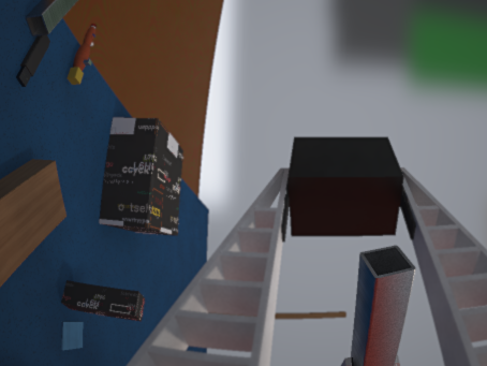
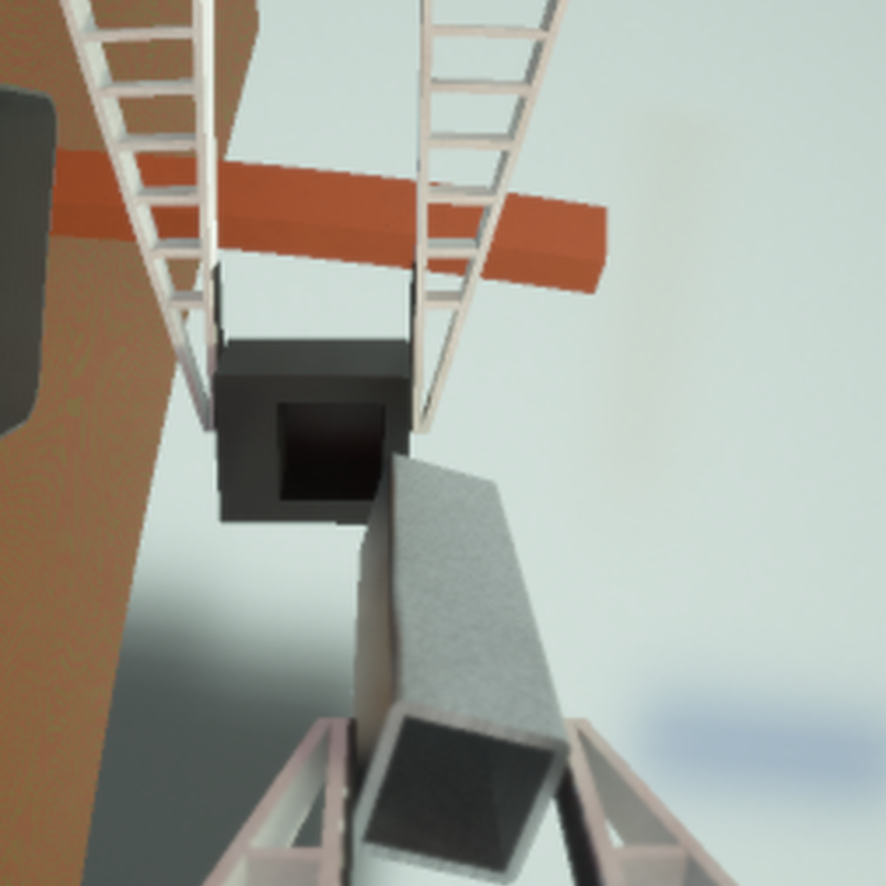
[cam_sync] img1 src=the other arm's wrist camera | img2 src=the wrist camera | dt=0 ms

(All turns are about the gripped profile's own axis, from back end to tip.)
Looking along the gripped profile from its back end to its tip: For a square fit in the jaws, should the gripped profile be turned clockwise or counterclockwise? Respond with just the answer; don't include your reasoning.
Counterclockwise
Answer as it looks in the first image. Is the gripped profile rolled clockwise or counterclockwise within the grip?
Counterclockwise
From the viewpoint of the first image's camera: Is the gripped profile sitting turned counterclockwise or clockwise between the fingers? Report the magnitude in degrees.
Counterclockwise, 16°
